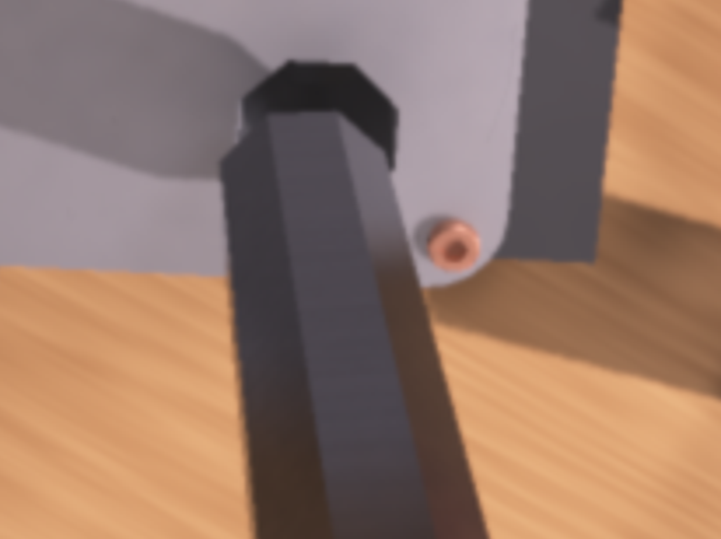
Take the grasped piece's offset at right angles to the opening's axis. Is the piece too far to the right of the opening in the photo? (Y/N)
N

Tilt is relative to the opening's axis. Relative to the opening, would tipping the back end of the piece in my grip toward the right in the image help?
No

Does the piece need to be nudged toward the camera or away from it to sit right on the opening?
Toward it
